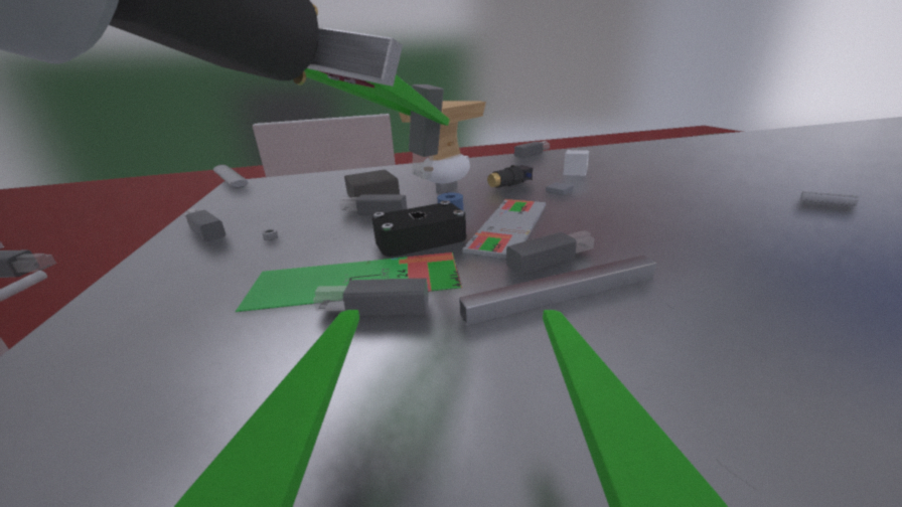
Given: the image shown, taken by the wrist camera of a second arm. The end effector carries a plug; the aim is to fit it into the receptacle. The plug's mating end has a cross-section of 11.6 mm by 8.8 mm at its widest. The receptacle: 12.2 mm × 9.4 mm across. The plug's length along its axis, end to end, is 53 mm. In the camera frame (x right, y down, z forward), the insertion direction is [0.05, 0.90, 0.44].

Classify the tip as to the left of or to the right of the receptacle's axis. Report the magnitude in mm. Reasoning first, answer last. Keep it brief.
Tip at (421,175), receptacle at (417,215)
Gap along the axis ≈ 26.0 mm
Pushed straight in, it lands at (424,213)
Its miss has a component of 7.9 px right
Scale that way ≈ 1.49 px/mm
Offset = 7.9 / 1.49 = 5.3 mm
Answer: Right, 5.3 mm

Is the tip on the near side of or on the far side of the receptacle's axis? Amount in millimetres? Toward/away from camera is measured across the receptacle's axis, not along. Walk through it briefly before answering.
Tip at (421,175), receptacle at (417,215)
Gap along the axis ≈ 26.0 mm
Pushed straight in, it lands at (424,213)
Its miss has a component of 1.1 px to the far side
Scale that way ≈ 0.51 px/mm
Offset = 1.1 / 0.51 = 2.2 mm
Answer: Far side, 2.2 mm

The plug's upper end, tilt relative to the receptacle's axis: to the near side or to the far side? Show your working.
If it were straight, the plug would be seen about 76° from end-on
It's seen about 71° from end-on
Its upper end leans 76 - 71 = 5° to the near side, so its tip points to the far side
Answer: Near side

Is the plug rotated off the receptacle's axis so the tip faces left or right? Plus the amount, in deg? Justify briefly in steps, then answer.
Tip at (421,175)
50 mm back along its center line: (427,92)
If it were straight, that would be at (414,91)
The difference has a component of 12.9 px right
At about 1.72 px/mm, that's 12.9 / 1.72 = 7.5 mm
Its upper end leans asin(7.5 / 50) = 9° that way, so its tip points left
Answer: Left, 9°

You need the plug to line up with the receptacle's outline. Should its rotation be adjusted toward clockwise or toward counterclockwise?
It should be adjusted toward clockwise.
